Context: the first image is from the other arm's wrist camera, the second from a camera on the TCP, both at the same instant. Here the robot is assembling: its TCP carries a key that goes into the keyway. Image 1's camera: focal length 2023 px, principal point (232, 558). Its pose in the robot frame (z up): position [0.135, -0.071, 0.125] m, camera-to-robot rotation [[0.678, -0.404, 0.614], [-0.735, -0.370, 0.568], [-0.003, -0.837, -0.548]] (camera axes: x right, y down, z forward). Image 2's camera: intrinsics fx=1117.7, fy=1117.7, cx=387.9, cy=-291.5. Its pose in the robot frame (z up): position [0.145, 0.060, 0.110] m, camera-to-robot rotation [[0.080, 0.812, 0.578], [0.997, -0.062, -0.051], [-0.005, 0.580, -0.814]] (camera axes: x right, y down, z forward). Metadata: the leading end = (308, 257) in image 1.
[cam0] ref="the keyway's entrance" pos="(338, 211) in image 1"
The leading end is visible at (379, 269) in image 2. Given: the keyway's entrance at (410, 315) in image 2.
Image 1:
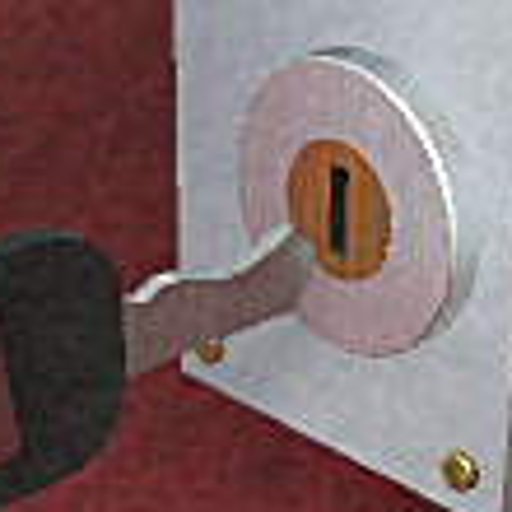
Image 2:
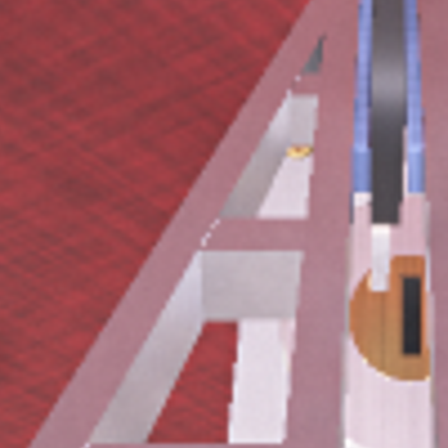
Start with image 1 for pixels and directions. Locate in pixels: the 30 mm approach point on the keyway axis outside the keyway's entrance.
(111, 300)
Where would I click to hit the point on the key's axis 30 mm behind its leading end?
(65, 351)
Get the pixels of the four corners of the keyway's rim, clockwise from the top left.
(330, 163), (348, 170), (346, 258), (328, 250)
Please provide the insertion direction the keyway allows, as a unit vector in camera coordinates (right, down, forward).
[0.73, -0.37, 0.57]
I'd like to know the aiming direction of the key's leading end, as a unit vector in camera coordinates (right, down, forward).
[0.75, -0.36, 0.55]
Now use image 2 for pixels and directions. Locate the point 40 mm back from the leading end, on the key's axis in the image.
(387, 53)
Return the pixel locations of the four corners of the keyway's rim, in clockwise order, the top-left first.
(399, 276), (420, 276), (421, 357), (400, 357)
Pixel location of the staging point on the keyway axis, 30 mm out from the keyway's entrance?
(413, 172)
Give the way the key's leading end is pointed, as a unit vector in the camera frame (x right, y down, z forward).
[-0.02, 0.81, 0.58]
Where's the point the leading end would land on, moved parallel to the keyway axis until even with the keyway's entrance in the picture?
(379, 304)
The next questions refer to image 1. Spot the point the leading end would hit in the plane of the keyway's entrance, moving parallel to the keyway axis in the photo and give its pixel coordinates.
(364, 234)
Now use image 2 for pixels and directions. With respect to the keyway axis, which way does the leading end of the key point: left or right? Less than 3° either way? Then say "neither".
neither
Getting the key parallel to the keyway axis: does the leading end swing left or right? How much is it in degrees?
Right, 1.4°
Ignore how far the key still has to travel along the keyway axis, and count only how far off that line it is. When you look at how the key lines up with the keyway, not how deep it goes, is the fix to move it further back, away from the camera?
No
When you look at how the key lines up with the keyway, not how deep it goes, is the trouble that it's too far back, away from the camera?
Yes
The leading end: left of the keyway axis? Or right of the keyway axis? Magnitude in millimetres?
Left, 3.8 mm
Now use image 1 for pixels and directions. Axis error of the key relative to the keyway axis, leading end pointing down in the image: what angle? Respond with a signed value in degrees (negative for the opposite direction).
0.7
